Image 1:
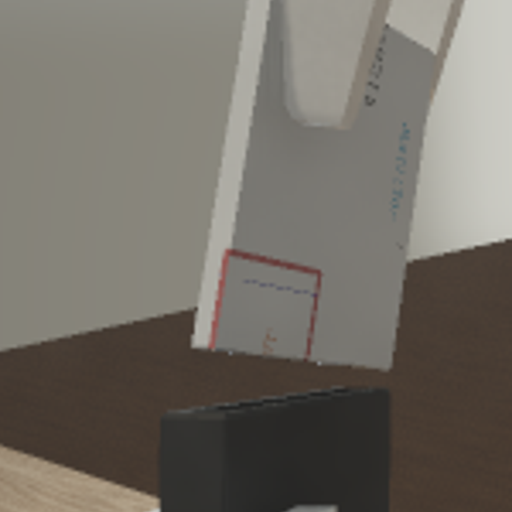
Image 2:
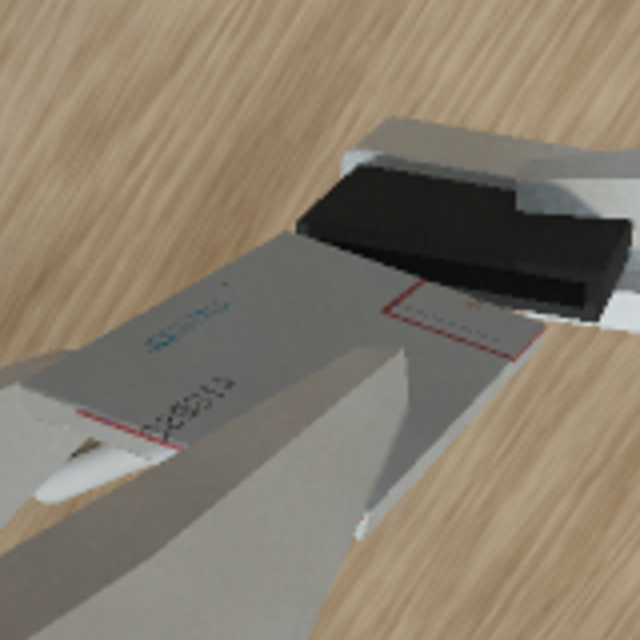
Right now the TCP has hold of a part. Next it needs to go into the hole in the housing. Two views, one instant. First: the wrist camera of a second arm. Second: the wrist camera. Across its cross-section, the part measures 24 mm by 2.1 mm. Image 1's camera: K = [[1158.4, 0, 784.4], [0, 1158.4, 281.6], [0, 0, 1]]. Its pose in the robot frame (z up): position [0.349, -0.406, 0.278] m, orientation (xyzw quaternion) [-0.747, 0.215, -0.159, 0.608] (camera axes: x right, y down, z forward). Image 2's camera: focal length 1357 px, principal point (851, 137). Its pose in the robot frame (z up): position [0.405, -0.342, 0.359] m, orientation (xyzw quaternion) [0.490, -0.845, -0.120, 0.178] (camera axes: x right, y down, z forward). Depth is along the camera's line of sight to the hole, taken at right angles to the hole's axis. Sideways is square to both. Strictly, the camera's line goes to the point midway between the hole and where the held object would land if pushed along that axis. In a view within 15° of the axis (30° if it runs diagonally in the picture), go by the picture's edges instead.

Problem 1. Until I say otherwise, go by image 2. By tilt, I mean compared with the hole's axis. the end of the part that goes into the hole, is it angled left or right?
right
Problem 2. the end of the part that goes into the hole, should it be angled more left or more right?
left
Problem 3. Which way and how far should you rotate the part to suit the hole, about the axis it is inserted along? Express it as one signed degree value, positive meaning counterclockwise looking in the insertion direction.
+7.9°
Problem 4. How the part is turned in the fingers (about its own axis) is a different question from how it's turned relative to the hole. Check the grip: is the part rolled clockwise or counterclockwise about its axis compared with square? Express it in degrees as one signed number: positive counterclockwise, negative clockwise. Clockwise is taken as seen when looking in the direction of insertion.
-18.9
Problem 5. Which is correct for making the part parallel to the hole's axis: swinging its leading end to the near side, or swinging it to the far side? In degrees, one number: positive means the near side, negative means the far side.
1.0
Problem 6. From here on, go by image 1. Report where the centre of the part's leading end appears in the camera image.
(302, 360)
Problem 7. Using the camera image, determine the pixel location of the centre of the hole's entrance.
(291, 398)
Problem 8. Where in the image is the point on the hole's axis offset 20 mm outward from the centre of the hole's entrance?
(295, 165)
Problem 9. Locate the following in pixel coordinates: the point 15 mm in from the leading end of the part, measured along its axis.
(327, 192)
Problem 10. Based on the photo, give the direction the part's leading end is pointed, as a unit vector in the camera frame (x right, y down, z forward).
[-0.10, 0.99, -0.12]
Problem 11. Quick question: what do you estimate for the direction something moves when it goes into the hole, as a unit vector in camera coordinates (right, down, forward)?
[-0.01, 1.00, -0.02]
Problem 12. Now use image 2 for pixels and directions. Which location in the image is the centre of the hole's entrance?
(448, 273)
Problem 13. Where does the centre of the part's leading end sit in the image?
(414, 286)
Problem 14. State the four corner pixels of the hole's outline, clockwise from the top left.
(310, 236), (587, 283), (584, 309), (309, 262)
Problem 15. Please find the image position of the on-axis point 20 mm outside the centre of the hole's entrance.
(361, 389)
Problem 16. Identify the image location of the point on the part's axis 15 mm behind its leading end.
(325, 355)
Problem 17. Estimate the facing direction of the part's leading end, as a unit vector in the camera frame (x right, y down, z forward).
[0.13, -0.24, 0.96]
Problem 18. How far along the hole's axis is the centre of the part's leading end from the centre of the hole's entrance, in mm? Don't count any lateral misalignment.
3.1 mm
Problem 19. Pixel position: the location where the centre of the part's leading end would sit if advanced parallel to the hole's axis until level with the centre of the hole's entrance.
(426, 270)
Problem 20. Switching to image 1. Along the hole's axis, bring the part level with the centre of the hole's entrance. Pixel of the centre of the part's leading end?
(301, 396)
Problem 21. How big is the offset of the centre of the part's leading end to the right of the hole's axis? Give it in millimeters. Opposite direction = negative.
0.8
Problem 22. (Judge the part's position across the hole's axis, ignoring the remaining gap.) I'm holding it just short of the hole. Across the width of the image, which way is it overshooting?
To the right.
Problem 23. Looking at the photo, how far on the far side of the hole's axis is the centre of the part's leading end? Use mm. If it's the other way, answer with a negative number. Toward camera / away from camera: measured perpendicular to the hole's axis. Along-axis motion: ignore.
1.7
